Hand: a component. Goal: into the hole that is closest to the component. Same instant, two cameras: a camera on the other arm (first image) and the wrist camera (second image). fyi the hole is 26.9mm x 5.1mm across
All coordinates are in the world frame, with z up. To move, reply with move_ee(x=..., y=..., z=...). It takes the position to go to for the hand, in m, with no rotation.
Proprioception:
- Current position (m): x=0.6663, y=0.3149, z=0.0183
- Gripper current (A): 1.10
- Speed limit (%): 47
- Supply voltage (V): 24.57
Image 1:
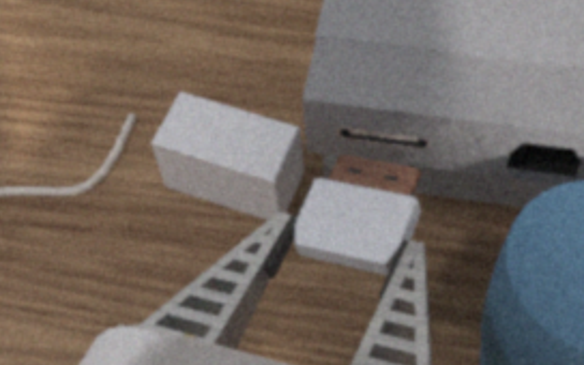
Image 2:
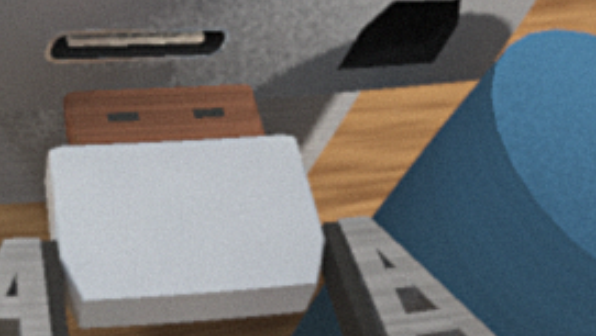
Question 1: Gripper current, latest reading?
1.10 A
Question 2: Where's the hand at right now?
x=0.6663, y=0.3149, z=0.0183
